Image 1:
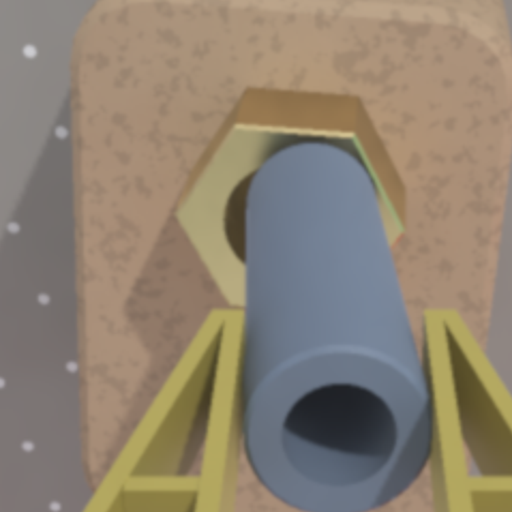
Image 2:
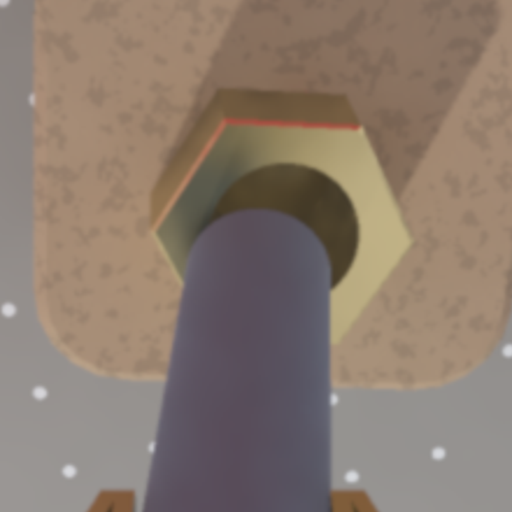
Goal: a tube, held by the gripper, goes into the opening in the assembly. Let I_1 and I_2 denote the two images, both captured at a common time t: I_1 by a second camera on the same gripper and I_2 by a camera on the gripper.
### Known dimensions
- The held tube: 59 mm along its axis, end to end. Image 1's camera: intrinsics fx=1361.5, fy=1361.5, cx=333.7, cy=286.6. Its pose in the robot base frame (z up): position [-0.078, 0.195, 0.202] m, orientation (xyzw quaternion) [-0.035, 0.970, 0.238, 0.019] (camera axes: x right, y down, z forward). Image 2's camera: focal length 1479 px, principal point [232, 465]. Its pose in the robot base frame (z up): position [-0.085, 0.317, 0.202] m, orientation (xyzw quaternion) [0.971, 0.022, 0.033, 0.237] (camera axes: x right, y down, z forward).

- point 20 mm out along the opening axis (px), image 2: [301, 305]
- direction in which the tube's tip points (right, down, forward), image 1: [-0.05, -0.37, 0.93]
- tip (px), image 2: [258, 276]
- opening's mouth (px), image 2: [283, 237]
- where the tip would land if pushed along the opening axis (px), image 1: [312, 198]
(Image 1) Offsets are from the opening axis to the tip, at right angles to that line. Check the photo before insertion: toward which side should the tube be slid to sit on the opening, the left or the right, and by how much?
The left, 2.2 mm
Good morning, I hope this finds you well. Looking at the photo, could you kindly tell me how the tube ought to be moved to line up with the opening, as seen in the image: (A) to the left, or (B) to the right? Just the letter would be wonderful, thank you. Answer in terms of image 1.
A
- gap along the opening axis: 2.2 mm
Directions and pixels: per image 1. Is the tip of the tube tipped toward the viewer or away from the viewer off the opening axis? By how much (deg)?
away, 7.0 deg
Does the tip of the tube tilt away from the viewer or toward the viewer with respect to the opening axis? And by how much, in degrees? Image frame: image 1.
away, 7.0 deg
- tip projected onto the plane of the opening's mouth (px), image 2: [256, 269]
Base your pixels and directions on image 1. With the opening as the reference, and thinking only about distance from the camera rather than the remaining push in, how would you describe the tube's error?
Closer to the camera than the target
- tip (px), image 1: [311, 205]
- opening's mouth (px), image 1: [289, 224]
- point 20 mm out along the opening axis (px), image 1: [274, 300]
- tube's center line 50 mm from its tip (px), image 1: [333, 386]
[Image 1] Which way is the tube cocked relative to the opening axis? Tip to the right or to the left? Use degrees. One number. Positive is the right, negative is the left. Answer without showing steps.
-4.9
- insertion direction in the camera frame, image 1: [0.05, -0.46, 0.89]
